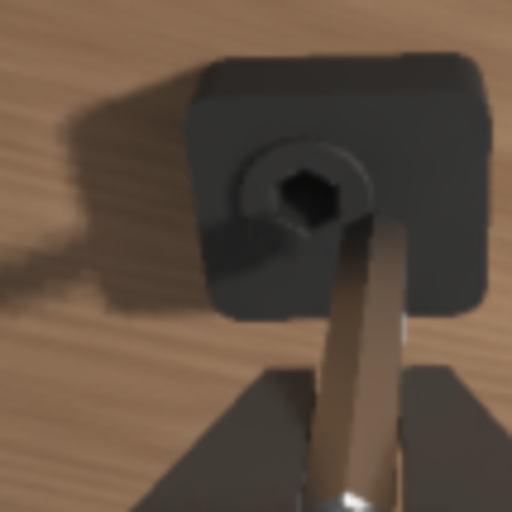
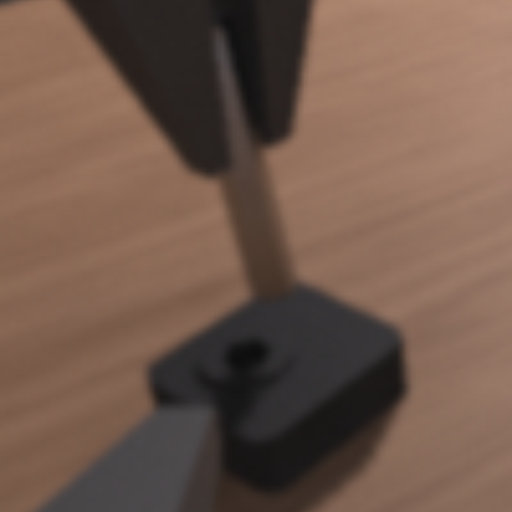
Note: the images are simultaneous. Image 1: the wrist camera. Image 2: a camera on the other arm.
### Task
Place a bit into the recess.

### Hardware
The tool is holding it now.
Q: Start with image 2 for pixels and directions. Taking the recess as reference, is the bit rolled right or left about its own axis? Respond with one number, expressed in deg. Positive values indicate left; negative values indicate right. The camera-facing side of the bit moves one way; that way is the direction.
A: 1.3

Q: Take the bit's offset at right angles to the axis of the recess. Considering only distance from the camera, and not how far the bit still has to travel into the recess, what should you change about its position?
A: Move it closer to the camera

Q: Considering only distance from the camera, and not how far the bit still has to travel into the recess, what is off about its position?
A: It is too far from the camera
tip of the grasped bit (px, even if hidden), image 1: (375, 240)
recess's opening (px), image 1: (306, 202)
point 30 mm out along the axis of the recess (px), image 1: (292, 324)
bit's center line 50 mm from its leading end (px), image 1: (351, 490)
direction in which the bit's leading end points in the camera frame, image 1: [0.02, -0.54, 0.84]
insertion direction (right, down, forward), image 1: [-0.02, -0.58, 0.81]
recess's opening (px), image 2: (245, 354)
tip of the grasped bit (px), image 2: (274, 289)
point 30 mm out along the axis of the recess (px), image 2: (218, 226)
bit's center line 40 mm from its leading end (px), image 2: (225, 107)
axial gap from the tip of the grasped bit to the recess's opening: 10.4 mm
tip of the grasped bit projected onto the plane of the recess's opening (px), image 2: (282, 330)
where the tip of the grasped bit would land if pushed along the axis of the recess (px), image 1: (375, 202)

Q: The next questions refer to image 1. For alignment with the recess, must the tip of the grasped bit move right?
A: no

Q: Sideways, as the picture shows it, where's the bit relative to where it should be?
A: Too far right
